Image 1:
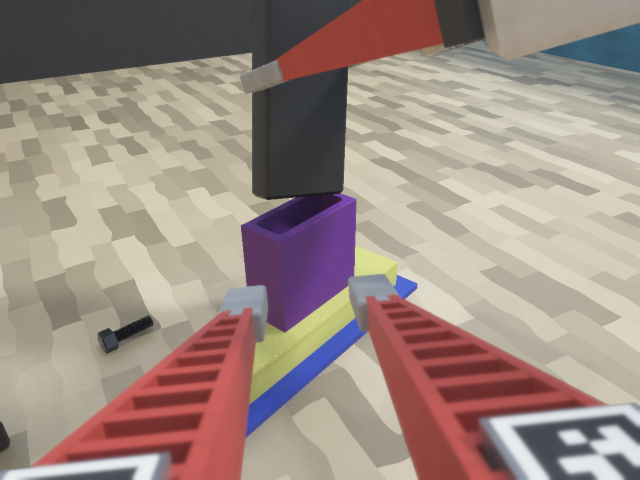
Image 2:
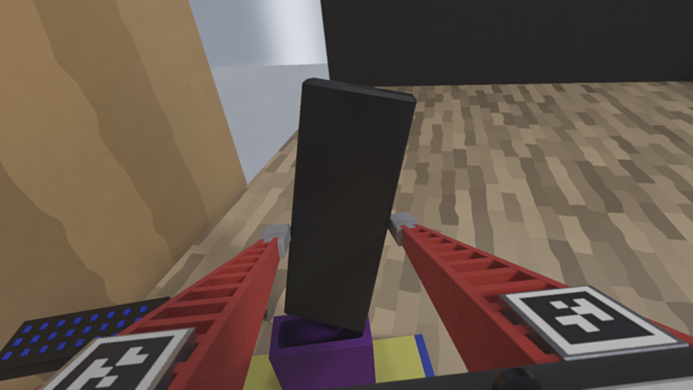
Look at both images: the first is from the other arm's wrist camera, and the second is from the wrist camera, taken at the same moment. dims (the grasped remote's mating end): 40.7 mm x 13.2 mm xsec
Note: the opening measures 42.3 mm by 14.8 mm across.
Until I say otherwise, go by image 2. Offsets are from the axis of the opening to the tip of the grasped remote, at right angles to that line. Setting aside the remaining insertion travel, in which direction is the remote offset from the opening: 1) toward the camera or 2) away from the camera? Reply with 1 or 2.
2
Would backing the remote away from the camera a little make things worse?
Yes
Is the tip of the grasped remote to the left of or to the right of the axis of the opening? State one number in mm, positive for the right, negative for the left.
4.1
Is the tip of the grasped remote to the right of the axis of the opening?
yes
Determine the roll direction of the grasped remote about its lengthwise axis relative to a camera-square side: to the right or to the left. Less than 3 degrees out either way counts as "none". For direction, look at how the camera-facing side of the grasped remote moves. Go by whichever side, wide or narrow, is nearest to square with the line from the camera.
left
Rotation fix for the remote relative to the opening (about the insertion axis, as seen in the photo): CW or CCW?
CCW
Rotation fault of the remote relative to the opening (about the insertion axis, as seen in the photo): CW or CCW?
CW
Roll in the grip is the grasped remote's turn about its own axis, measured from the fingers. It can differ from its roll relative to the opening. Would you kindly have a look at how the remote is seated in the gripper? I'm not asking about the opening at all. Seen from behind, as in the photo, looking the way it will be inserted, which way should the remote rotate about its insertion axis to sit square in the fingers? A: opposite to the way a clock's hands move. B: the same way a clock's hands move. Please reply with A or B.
A
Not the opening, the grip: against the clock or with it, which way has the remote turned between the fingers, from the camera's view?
with
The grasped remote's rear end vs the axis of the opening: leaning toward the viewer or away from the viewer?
away
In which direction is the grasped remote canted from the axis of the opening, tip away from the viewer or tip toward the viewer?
toward
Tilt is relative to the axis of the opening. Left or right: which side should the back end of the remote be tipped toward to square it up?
Left
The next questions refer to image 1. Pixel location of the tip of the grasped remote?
[299, 195]
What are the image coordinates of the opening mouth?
[301, 210]
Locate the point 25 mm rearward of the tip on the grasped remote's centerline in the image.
[300, 136]
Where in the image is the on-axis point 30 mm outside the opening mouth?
[299, 144]
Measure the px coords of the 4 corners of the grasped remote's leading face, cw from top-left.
[255, 196], [326, 190], [340, 193], [267, 200]
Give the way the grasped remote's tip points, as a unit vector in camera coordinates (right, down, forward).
[-0.03, 0.97, 0.24]
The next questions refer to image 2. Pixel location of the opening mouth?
[320, 329]
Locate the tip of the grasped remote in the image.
[325, 315]
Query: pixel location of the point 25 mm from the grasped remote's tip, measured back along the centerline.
[331, 275]
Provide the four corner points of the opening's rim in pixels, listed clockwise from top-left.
[279, 321], [360, 311], [363, 337], [277, 348]
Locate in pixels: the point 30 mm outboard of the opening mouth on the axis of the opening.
[311, 290]
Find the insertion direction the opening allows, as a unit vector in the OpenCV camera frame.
[0.09, 0.82, 0.57]
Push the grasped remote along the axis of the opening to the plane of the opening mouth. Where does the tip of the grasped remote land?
[326, 321]
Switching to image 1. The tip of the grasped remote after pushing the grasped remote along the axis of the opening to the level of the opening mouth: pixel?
[299, 205]
